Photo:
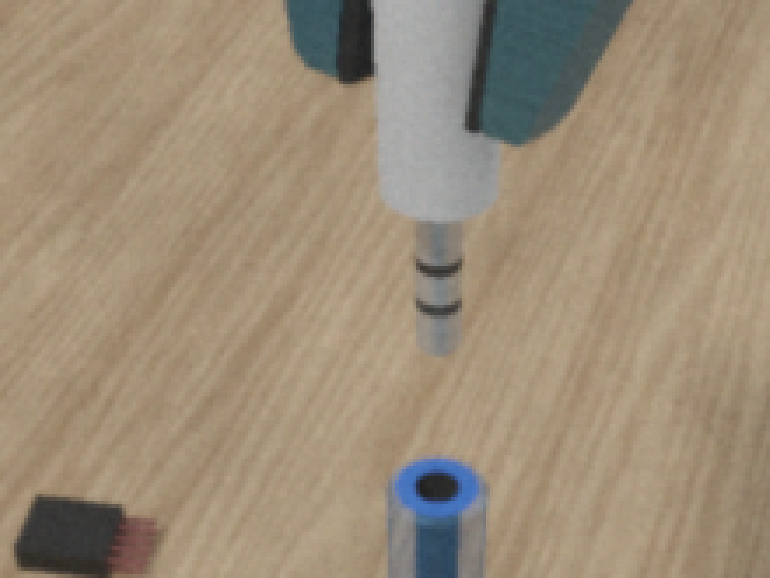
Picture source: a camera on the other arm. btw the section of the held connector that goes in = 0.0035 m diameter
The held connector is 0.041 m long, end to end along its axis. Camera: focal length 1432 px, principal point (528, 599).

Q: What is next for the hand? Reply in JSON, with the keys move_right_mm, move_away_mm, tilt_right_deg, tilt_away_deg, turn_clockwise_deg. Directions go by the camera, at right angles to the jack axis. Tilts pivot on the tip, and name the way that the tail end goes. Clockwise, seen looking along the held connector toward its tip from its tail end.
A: {"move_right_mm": 0.0, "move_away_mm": 0.0, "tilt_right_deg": 0, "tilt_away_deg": 0, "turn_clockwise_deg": 0}
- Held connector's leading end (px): (438, 347)
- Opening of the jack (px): (437, 487)
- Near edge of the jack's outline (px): (437, 503)
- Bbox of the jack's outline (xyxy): [414, 471, 460, 503]
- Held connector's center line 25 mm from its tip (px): (439, 38)
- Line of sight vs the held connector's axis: 52°
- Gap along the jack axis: 14.9 mm
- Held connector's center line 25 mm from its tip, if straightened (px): (441, 38)
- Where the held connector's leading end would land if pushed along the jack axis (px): (437, 487)
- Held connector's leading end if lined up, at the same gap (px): (438, 347)
